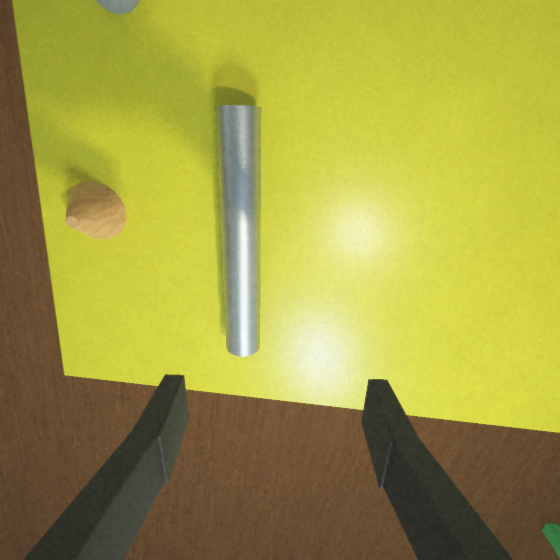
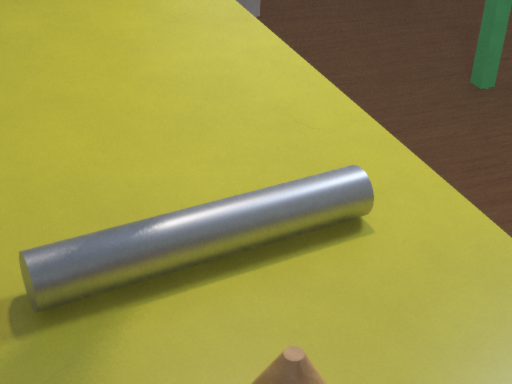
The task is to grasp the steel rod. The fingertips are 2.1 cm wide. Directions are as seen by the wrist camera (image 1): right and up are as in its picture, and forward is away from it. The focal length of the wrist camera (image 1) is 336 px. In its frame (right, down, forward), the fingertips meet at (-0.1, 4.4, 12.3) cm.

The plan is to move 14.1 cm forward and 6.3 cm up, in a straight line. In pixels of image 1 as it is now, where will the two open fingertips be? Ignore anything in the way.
(237, 254) and (319, 257)

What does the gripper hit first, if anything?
The steel rod
